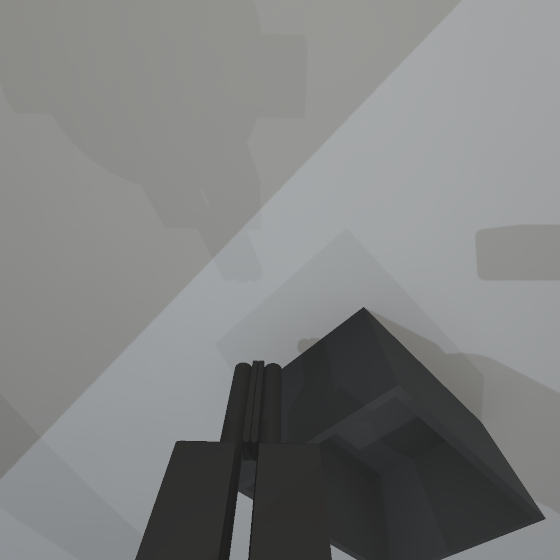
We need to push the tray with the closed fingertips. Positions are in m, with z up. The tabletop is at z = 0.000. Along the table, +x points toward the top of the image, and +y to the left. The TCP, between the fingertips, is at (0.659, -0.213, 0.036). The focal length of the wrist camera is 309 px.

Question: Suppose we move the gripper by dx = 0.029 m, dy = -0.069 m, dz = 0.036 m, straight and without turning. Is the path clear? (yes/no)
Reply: yes

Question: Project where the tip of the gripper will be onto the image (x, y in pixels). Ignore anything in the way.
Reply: (491, 382)

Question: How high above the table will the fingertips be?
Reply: 0.072 m

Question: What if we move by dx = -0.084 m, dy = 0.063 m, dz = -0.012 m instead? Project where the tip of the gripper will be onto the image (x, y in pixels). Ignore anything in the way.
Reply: (157, 463)

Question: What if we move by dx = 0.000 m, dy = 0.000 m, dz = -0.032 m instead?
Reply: (263, 325)

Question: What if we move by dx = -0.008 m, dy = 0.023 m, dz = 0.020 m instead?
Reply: (195, 420)

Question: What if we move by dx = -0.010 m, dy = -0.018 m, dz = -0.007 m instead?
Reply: (298, 374)
